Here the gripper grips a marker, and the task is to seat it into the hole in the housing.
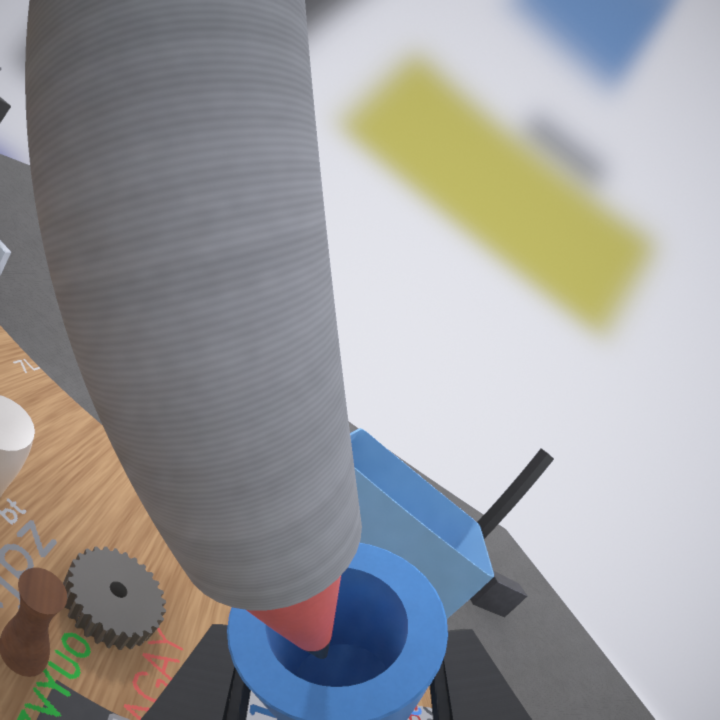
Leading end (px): (321, 654)
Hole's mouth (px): (336, 622)
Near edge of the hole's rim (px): (346, 686)
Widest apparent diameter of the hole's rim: 143 px
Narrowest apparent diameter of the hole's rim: 119 px
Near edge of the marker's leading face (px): (322, 659)
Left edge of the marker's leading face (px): (316, 654)
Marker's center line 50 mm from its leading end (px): (206, 332)
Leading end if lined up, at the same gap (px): (336, 621)
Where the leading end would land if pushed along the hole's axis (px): (322, 655)
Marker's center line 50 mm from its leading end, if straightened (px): (276, 330)
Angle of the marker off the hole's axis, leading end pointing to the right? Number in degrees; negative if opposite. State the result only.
5
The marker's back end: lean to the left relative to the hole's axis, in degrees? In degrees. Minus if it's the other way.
5
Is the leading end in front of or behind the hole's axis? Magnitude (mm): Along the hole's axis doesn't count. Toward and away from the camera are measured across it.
In front, 6 mm
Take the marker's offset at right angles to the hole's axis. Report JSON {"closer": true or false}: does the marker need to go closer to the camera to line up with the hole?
{"closer": false}
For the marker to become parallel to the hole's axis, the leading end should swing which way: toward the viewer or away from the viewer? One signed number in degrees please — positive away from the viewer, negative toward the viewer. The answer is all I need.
1
